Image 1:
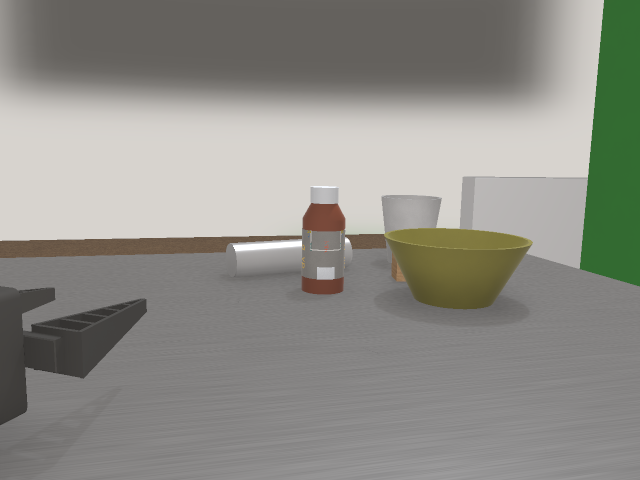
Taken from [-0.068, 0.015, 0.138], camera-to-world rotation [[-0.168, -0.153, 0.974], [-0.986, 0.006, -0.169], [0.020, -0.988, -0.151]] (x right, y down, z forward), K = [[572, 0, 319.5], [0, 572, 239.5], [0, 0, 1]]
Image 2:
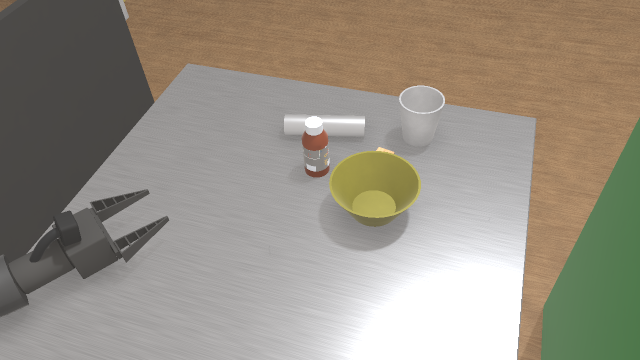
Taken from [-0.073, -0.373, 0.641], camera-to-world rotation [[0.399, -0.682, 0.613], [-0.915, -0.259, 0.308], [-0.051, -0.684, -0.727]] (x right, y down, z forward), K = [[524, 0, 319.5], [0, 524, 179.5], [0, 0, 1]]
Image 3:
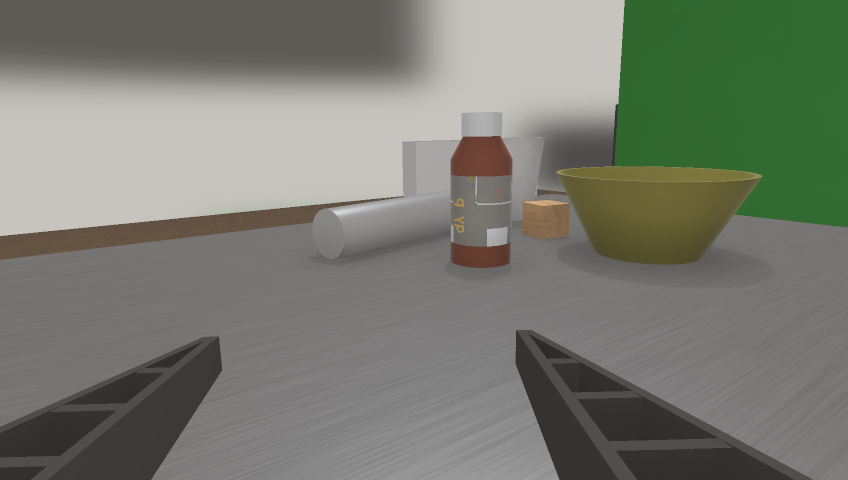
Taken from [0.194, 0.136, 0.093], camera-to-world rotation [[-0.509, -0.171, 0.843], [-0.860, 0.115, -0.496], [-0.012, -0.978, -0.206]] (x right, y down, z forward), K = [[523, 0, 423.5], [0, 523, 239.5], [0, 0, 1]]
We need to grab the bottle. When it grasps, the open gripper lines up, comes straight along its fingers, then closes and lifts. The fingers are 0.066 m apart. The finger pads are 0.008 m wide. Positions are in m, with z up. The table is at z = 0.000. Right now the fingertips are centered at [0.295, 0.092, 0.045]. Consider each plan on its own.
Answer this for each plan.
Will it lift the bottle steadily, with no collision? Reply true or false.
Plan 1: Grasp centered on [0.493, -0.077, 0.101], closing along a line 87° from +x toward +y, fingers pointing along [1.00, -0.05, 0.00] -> true
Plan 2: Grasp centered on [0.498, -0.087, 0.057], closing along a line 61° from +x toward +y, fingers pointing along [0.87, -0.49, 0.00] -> true
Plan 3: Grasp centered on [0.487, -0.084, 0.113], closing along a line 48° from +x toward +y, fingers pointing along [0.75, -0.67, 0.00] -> false
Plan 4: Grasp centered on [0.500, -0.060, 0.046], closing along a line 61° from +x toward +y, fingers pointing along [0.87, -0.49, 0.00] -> false
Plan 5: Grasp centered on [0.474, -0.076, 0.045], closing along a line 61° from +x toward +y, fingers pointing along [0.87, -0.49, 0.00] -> false
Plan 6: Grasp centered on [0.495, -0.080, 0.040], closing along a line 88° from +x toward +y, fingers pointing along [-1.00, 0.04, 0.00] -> false
